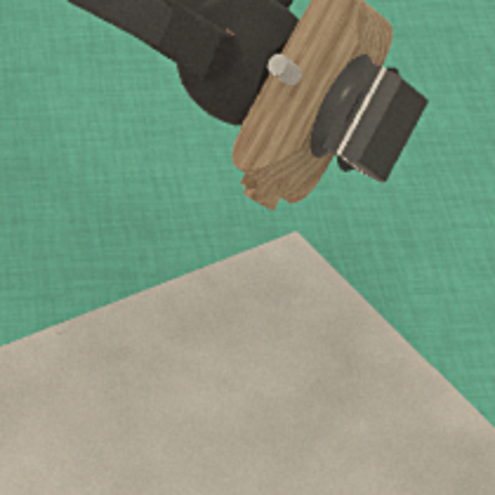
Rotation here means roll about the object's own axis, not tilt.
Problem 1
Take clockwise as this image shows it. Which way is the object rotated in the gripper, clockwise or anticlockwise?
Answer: clockwise
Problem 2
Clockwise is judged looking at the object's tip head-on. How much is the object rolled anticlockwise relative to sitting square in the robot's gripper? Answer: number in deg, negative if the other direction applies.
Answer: -17.2
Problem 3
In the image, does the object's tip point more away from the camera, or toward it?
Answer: toward
